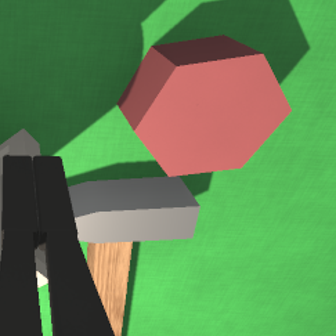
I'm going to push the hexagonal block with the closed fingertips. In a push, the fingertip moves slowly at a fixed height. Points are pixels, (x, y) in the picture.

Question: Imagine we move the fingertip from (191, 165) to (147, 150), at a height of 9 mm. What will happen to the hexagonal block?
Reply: It slides, and turns clockwise by about 15° (seen from above).
